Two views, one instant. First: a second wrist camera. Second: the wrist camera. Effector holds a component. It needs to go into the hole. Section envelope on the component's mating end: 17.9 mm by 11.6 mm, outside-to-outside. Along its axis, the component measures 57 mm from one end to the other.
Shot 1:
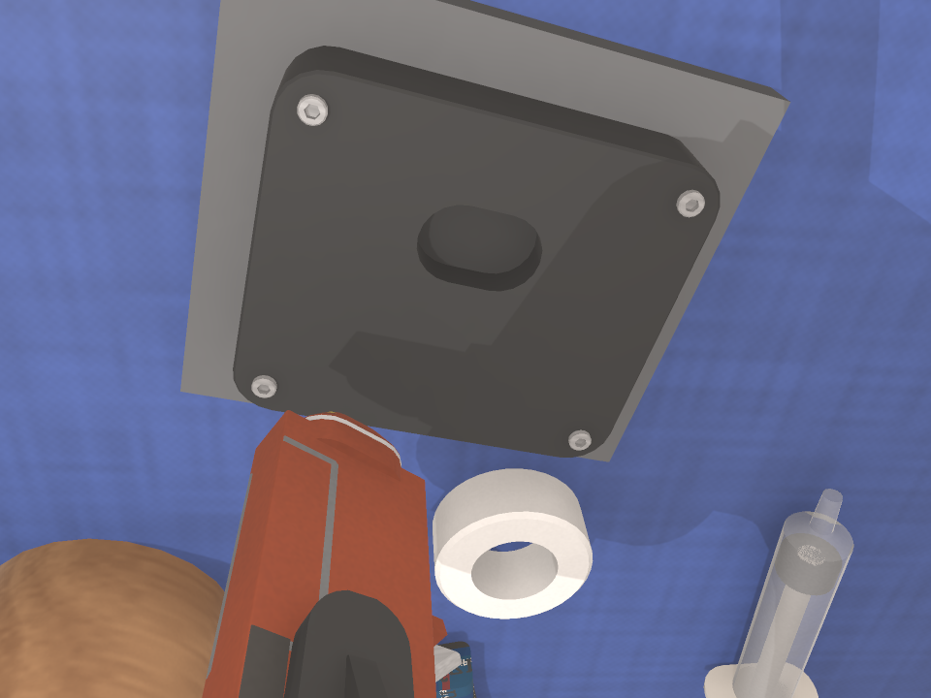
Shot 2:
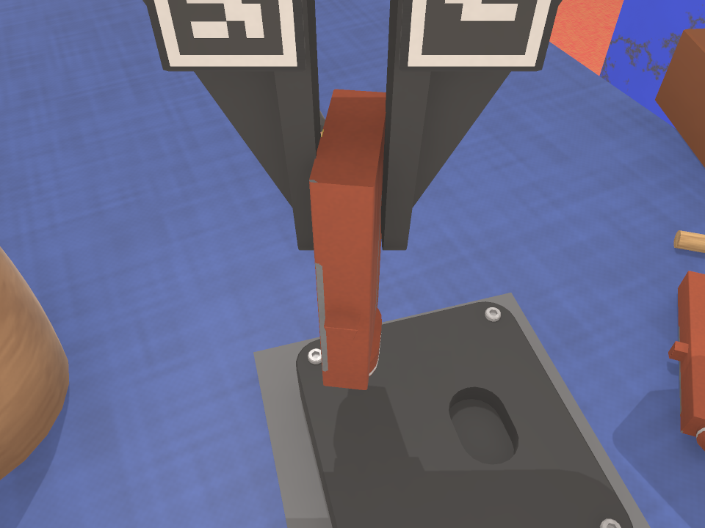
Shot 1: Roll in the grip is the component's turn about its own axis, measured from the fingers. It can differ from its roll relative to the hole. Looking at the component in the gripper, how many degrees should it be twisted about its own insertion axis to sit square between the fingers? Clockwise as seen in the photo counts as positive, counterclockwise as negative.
-7°

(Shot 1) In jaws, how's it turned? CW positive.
+7°
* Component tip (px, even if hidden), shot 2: (352, 355)

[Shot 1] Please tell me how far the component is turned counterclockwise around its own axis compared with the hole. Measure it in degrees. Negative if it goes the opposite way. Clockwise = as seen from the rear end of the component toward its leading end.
-22
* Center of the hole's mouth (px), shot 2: (483, 423)

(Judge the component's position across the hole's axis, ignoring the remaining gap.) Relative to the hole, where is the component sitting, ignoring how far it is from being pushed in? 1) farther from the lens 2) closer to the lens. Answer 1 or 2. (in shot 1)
1

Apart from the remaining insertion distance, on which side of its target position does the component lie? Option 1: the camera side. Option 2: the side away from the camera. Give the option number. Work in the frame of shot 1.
2
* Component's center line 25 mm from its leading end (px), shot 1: (334, 571)
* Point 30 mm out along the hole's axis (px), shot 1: (502, 363)

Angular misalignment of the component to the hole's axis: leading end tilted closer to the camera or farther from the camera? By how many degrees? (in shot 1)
Farther, 1°

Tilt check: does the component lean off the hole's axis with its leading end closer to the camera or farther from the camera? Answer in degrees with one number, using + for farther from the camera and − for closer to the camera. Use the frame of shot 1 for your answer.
1
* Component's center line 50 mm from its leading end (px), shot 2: (352, 173)
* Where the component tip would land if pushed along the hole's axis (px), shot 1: (349, 370)
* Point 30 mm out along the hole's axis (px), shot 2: (506, 349)
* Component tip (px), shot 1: (344, 439)
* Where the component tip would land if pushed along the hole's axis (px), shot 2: (353, 396)
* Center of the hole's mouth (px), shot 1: (480, 249)

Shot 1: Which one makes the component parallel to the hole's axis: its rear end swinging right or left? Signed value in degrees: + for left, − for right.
0

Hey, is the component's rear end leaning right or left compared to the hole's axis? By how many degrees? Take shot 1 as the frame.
0°

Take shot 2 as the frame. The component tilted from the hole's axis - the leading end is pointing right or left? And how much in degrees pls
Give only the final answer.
Left, 1°

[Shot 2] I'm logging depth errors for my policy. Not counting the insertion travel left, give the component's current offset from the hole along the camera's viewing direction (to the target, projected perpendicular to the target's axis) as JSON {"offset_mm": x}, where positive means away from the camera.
{"offset_mm": 2}

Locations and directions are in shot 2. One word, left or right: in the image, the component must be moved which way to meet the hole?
right
